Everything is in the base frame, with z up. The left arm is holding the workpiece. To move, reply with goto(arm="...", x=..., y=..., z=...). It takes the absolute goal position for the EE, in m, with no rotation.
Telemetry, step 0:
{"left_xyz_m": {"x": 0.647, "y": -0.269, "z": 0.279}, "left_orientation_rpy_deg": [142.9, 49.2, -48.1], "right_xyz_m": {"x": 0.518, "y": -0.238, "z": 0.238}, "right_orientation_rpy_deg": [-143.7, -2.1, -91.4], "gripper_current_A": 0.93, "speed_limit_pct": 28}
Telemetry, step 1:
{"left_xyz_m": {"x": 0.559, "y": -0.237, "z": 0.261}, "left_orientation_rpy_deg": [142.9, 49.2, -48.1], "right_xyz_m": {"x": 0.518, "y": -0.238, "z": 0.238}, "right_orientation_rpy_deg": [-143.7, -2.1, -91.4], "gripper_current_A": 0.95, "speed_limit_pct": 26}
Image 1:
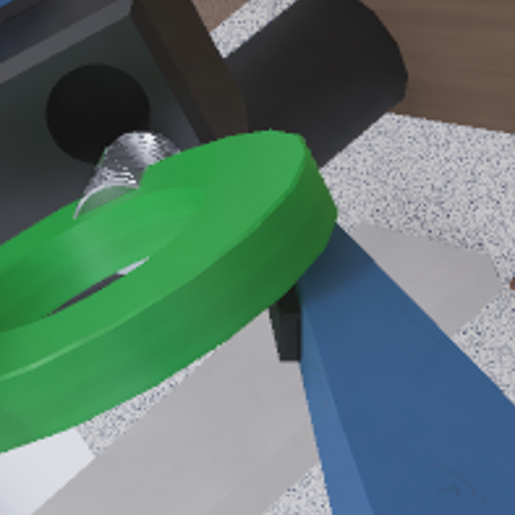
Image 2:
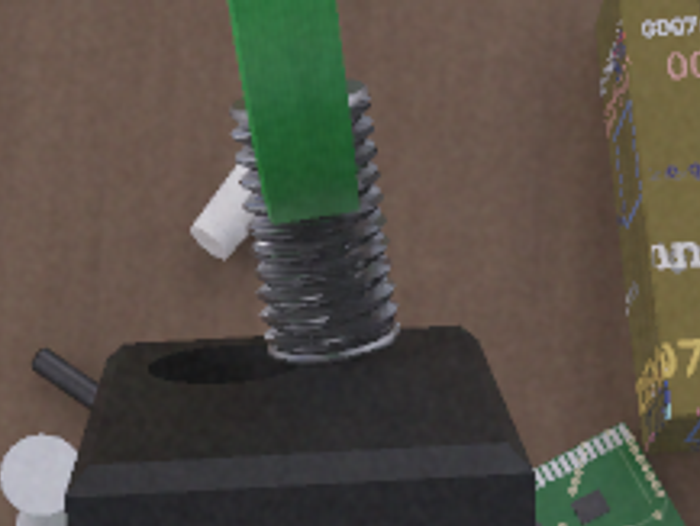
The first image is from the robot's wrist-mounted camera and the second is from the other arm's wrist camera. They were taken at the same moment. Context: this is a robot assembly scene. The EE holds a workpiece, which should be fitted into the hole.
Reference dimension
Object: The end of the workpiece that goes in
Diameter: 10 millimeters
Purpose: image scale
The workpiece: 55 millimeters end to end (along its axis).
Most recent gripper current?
0.95 A
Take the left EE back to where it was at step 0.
goto(arm="left", x=0.647, y=-0.269, z=0.279)
